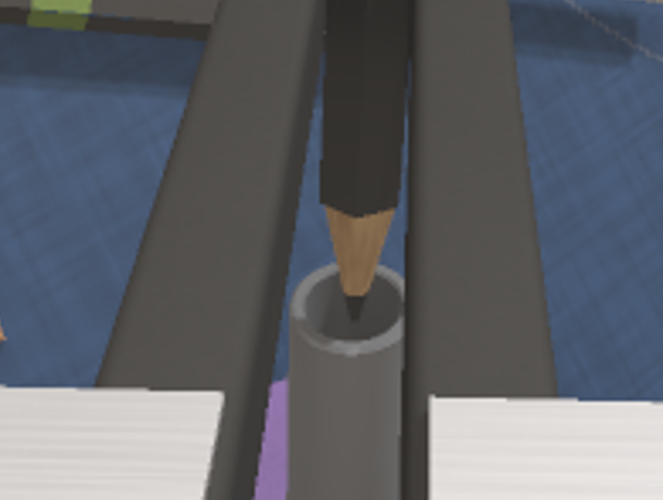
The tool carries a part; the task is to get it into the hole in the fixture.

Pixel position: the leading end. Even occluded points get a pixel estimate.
(354, 318)
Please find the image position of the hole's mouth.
(353, 302)
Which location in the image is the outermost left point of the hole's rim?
(304, 302)
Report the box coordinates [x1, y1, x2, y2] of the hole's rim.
[304, 268, 402, 339]
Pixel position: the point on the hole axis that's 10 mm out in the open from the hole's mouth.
(356, 224)
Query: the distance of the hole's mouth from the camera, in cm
15.3 cm
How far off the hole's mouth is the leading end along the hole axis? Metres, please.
0.0012 m
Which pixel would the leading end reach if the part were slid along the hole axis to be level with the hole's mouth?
(354, 328)
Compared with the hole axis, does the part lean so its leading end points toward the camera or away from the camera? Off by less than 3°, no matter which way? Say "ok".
Toward
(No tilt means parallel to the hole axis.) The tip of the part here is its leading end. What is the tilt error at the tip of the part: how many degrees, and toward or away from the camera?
5° toward the camera
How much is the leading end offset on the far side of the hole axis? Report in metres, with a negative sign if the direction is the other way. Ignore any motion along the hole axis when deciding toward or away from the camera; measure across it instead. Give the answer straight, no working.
-0.0035
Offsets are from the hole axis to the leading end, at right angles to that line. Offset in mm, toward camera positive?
3.5 mm
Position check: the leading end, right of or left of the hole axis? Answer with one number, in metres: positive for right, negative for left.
+0.0001
